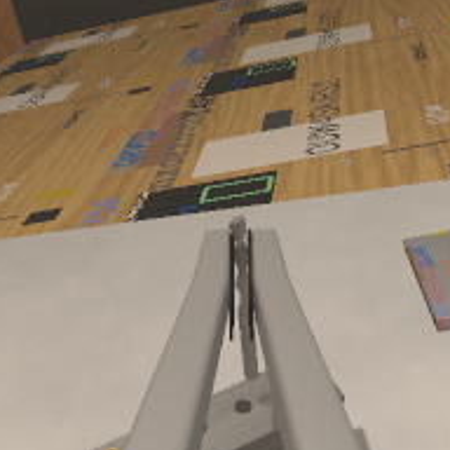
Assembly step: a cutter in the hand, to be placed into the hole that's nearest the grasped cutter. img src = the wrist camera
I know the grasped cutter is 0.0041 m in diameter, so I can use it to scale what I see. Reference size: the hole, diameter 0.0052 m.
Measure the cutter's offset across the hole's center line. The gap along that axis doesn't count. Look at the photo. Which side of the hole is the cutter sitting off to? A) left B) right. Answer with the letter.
B
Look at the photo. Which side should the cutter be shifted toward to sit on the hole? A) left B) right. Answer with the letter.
A
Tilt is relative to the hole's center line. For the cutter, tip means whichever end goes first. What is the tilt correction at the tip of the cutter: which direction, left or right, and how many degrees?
Left, 3.1°
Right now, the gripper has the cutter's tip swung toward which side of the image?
Right
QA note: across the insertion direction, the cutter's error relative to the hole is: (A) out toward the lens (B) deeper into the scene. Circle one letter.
B
